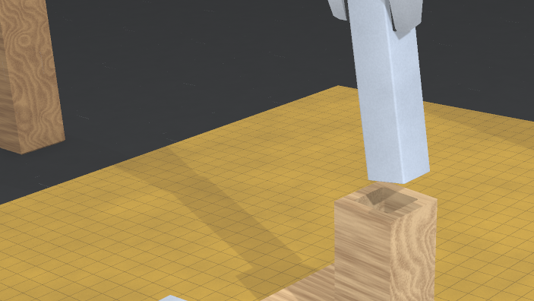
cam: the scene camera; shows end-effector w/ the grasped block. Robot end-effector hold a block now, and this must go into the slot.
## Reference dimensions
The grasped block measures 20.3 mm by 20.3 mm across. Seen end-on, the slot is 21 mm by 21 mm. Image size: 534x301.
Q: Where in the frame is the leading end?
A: [399, 175]

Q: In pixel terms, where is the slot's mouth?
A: [386, 199]

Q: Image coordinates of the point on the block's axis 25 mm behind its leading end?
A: [393, 120]

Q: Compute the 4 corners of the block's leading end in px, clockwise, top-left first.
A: [367, 180], [394, 167], [430, 171], [404, 184]

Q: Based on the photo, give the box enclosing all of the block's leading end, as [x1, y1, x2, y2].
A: [367, 167, 430, 184]

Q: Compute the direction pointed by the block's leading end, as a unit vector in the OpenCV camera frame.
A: [0.11, 0.96, 0.25]

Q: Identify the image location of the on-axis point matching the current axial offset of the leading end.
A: [386, 172]

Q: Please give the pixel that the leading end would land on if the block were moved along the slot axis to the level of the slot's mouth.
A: [398, 202]

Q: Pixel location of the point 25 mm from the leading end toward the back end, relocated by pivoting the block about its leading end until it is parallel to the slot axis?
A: [400, 122]

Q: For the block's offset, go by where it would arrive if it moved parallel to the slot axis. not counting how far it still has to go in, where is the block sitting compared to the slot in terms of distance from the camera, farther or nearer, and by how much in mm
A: nearer, 2.9 mm

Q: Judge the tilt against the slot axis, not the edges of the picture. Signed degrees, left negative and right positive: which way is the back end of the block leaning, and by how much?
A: -7°

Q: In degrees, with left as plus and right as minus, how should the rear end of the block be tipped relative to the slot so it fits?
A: -7°

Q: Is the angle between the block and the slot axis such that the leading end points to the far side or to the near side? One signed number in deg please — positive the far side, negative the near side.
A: -7

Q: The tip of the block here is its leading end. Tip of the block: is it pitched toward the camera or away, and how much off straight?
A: Toward, 7°

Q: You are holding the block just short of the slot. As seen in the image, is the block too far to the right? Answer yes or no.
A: Yes
